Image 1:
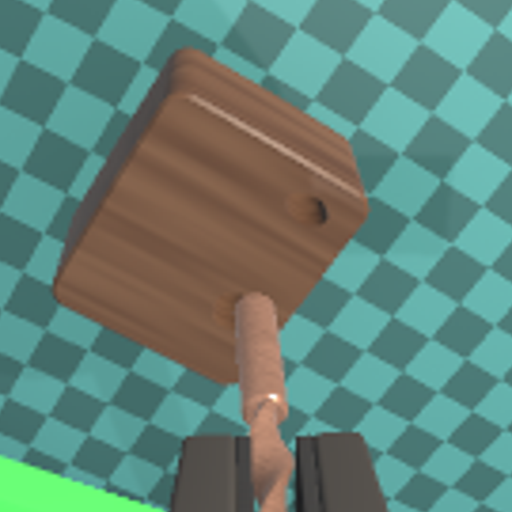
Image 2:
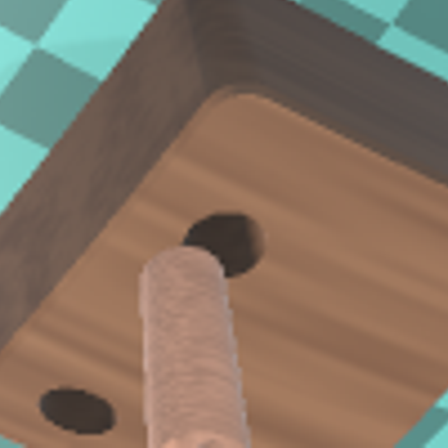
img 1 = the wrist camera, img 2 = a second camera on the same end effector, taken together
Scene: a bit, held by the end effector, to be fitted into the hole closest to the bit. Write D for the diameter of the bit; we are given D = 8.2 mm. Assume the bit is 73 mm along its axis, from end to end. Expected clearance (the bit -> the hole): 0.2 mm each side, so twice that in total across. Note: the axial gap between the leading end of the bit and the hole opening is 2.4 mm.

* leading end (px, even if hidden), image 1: [254, 308]
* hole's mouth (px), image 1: [232, 311]
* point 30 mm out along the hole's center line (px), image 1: [234, 396]
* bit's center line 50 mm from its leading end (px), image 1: [272, 483]
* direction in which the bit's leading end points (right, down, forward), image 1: [-0.05, -0.67, 0.74]
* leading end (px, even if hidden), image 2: [182, 276]
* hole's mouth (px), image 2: [224, 245]
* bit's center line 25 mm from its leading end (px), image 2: [196, 420]
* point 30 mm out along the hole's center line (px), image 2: [261, 434]
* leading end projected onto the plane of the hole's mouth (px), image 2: [180, 262]
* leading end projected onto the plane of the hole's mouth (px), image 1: [254, 302]
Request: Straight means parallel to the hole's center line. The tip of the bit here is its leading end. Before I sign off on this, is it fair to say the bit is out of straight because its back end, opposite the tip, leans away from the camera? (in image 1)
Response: Yes
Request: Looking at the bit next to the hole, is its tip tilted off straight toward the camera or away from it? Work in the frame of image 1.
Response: Its tip is tilted off toward the camera.
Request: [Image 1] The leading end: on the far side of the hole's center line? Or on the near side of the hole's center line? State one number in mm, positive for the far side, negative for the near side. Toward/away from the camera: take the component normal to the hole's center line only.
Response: -2
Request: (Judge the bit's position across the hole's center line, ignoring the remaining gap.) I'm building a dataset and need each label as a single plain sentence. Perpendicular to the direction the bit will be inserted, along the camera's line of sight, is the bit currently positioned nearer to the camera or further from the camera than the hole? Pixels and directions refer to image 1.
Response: It is positioned nearer to the camera.
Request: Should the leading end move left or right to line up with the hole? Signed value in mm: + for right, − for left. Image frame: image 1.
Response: -4
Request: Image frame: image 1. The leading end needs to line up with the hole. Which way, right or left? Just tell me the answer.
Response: left
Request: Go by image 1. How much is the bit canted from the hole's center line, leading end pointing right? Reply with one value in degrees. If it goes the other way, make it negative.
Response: -2
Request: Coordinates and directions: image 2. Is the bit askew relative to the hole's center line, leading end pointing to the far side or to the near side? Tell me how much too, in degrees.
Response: far side, 4 degrees
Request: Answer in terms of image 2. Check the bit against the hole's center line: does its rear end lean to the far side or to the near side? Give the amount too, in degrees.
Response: near side, 4 degrees
